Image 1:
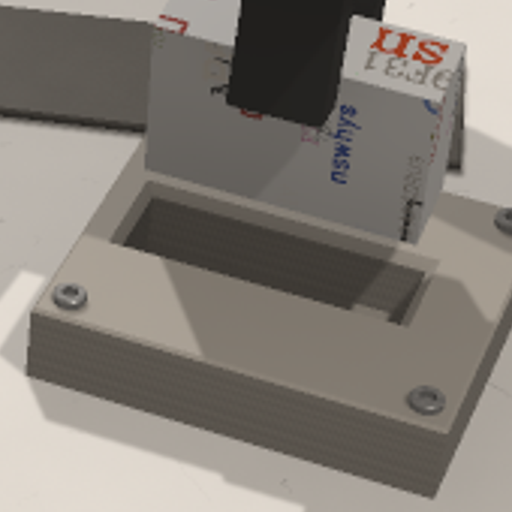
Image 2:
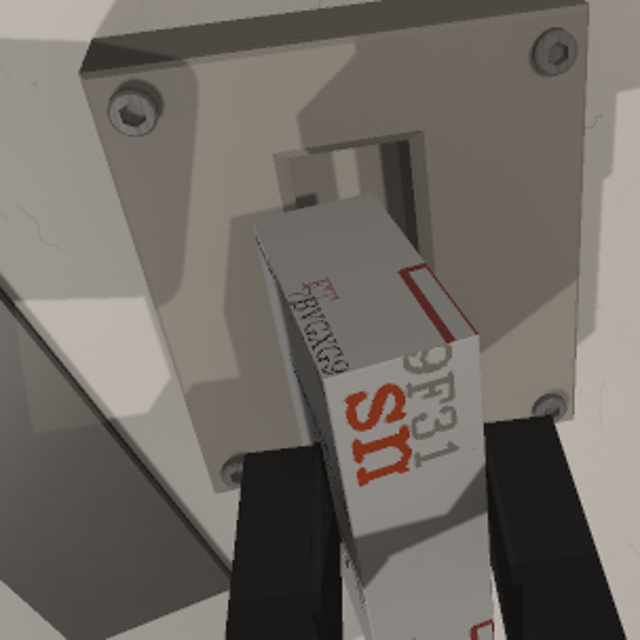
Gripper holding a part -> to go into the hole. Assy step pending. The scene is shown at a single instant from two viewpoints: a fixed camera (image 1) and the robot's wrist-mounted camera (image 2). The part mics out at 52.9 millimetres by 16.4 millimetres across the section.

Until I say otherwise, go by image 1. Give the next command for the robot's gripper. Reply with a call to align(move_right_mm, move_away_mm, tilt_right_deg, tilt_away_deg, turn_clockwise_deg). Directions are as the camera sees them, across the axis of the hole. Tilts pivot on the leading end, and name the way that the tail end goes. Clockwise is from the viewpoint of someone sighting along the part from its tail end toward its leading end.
align(-1.4, -6.7, 1, 8, 0)
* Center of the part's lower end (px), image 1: (292, 178)
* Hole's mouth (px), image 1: (273, 251)
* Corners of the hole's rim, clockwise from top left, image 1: (153, 188), (427, 263), (400, 318), (121, 239)
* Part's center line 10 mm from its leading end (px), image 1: (296, 140)
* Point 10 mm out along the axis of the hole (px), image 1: (280, 209)
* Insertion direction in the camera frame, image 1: [0.01, 0.76, 0.65]
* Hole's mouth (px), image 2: (372, 307)
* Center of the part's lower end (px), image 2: (340, 361)
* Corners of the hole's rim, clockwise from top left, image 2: (288, 163), (411, 144), (436, 419), (340, 439)
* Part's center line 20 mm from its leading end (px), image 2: (381, 446)
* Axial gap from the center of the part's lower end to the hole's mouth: 12 mm
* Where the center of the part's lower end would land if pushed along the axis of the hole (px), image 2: (330, 315)
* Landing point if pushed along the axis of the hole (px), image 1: (284, 231)
